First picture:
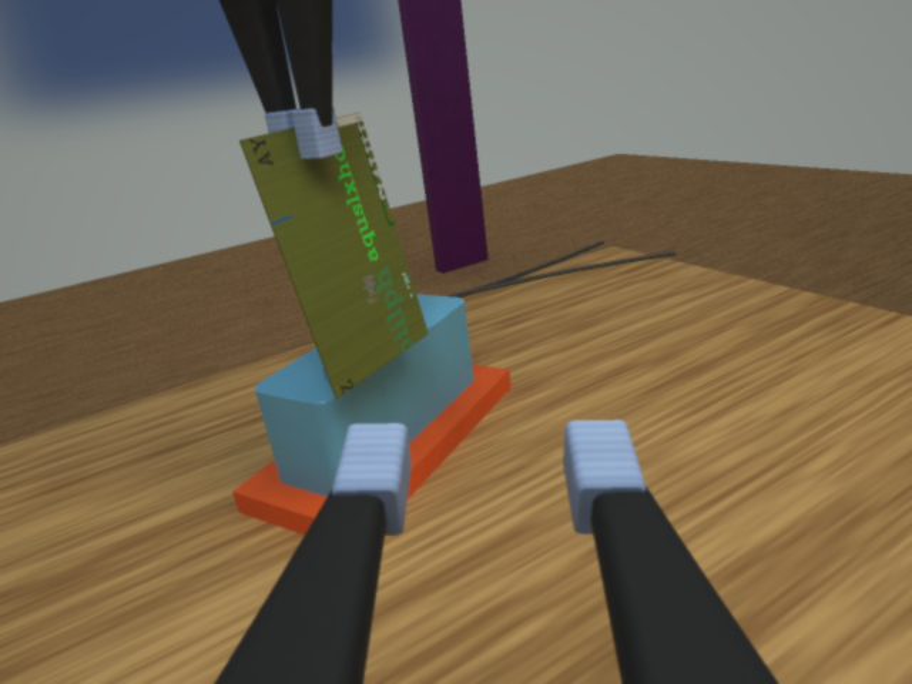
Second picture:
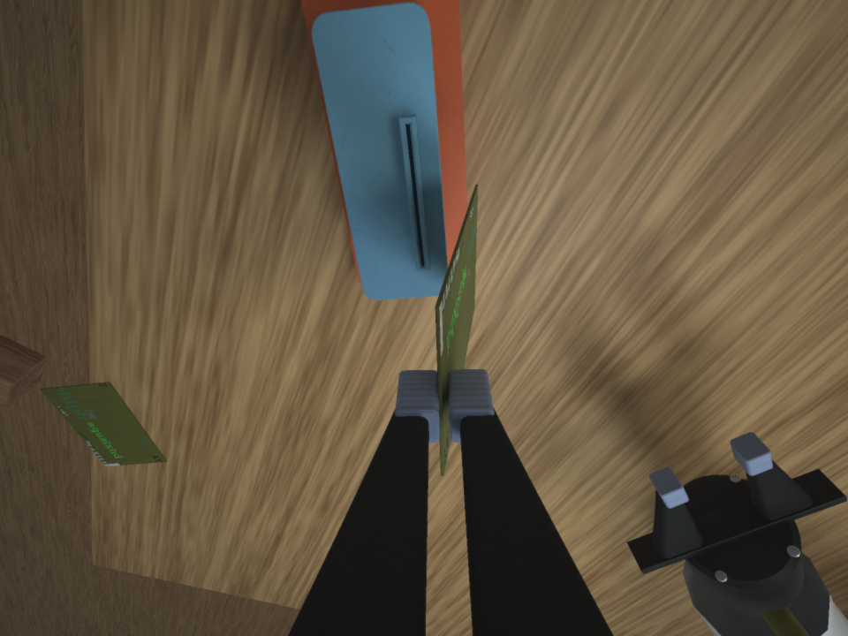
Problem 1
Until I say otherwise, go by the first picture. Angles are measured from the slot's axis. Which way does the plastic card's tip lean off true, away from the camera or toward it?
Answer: Toward
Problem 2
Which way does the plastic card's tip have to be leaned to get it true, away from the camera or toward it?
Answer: Away
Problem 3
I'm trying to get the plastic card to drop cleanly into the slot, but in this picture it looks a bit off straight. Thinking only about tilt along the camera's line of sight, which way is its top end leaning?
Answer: Away from the camera
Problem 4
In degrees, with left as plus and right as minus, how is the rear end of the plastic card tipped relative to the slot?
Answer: +8°
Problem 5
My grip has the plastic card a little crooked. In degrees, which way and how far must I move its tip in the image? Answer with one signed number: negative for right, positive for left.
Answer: 8°
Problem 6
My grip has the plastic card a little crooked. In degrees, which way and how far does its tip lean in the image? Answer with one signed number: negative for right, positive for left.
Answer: -8°
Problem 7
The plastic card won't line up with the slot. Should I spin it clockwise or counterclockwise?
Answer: Spin it 3° counterclockwise.
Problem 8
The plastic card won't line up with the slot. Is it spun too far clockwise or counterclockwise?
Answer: It's spun 3° too far clockwise.
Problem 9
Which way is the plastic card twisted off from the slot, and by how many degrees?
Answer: Clockwise, 3°
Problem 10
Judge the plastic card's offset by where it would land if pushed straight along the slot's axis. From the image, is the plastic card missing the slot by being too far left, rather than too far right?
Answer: No
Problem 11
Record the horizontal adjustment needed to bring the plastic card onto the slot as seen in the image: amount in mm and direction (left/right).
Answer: 2.4 mm left
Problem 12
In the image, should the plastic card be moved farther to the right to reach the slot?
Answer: No
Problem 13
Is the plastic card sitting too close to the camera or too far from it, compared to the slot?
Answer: Too close
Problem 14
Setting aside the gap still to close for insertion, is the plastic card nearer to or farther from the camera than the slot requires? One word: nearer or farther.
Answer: nearer
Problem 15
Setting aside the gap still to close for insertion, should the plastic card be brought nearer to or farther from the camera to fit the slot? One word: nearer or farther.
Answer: farther
